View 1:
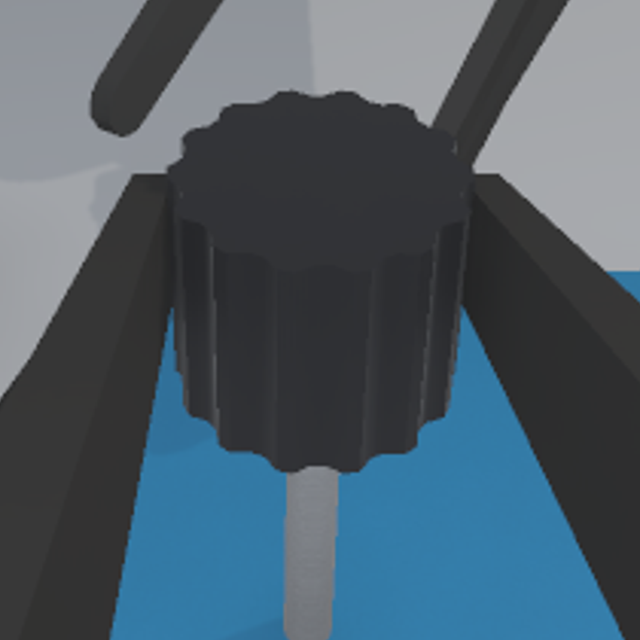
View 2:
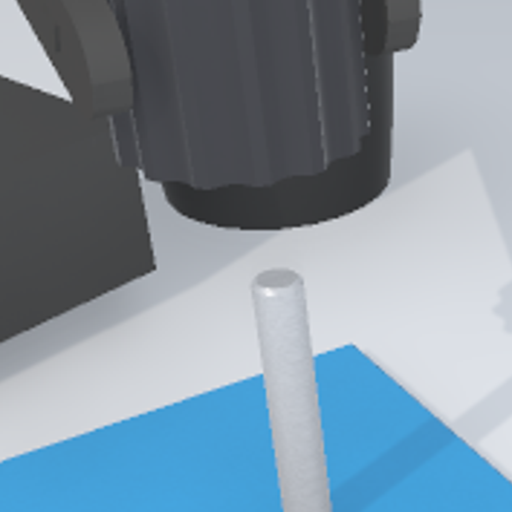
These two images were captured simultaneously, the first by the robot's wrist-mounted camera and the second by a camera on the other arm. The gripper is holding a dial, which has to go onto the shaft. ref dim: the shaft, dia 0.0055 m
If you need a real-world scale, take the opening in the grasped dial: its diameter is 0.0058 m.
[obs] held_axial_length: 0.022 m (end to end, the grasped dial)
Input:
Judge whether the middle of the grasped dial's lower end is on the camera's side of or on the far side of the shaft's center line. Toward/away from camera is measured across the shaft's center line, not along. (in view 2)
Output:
Far side
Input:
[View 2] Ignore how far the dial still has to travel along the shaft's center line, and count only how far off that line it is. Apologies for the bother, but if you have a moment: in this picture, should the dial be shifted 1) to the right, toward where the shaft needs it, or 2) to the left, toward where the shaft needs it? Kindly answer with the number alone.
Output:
1
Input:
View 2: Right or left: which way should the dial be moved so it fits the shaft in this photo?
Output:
right
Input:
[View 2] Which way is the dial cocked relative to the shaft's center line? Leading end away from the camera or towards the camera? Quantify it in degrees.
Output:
0°
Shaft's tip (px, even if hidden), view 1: (314, 426)
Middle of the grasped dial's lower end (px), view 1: (314, 366)
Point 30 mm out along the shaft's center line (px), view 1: (322, 190)
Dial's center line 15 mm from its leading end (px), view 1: (318, 239)
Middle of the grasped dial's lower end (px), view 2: (242, 135)
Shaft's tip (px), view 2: (276, 278)
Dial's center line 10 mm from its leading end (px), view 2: (229, 39)
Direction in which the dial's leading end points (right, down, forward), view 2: [0.00, 0.82, 0.57]
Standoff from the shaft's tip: 13.8 mm
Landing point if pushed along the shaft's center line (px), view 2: (259, 256)
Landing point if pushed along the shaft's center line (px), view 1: (311, 468)
